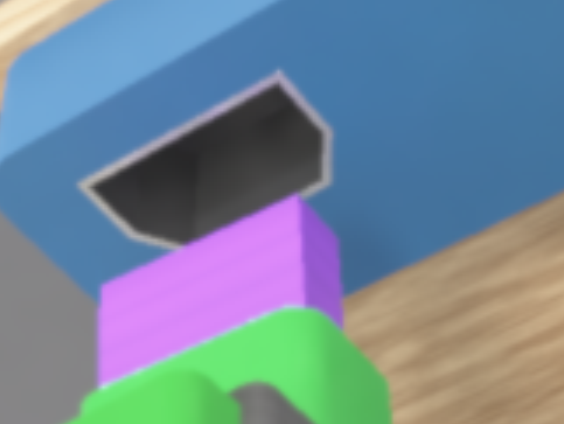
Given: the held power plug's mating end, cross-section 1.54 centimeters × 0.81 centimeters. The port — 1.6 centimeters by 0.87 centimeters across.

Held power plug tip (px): (231, 273)
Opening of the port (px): (219, 175)
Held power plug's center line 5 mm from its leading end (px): (232, 330)
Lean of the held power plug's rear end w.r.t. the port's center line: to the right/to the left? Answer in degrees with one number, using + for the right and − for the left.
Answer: 3
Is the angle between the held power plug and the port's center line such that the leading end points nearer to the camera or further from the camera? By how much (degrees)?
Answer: Nearer, 4 degrees
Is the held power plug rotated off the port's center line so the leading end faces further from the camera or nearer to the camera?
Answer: Nearer
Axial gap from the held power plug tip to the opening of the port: 7.9 mm
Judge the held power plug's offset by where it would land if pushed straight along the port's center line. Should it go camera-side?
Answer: Yes.
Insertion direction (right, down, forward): [0.04, -0.75, 0.66]
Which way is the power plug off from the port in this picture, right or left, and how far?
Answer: Right, 1.2 mm
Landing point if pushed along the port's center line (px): (235, 194)
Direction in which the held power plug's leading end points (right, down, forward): [-0.02, -0.79, 0.61]
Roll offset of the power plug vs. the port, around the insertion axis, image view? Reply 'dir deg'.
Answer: cw 3
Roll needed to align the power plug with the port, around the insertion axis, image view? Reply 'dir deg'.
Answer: ccw 3
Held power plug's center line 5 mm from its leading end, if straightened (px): (228, 327)
